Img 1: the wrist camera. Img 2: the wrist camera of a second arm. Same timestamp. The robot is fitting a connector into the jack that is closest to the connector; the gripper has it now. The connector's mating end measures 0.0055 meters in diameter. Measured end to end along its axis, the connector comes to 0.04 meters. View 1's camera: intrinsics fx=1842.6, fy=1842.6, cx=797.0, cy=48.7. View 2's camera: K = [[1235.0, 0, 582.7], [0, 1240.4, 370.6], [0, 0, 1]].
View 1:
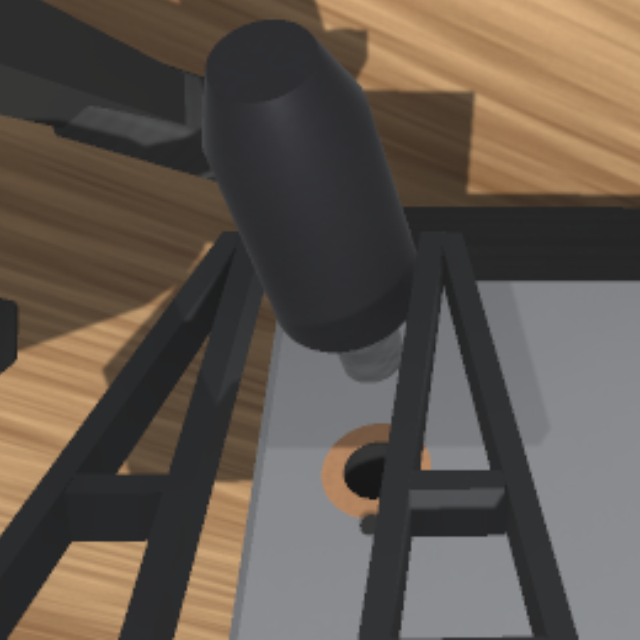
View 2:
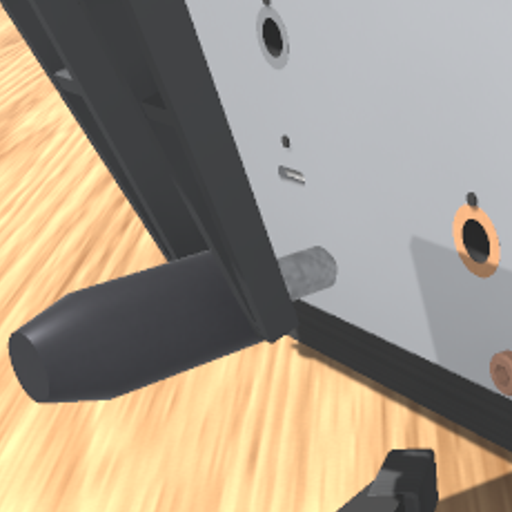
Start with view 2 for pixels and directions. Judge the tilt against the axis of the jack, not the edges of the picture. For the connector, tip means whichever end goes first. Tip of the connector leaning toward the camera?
No
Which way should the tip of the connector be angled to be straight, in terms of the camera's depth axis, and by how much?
Toward the camera, 7°
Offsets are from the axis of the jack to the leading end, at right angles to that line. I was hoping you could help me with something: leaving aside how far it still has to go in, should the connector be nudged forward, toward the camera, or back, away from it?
forward
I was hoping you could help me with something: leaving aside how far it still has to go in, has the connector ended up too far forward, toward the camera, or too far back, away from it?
back
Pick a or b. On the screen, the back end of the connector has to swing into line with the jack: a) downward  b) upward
b
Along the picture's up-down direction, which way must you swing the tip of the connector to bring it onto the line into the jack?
Downward
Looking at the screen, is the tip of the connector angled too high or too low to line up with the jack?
Too high
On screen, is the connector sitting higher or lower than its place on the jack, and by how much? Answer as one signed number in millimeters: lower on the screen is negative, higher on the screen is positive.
+3 mm
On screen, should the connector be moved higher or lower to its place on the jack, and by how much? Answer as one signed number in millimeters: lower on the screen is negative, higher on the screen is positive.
-3 mm
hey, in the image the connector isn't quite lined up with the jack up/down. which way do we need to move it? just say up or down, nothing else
down
